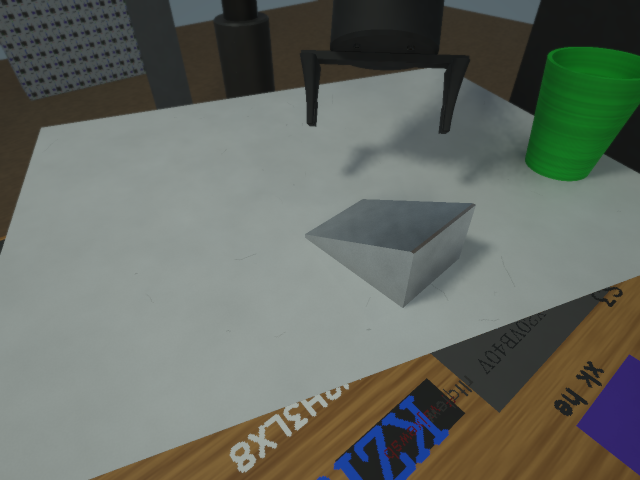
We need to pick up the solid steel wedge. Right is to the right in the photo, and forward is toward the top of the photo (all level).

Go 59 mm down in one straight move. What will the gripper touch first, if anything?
The table
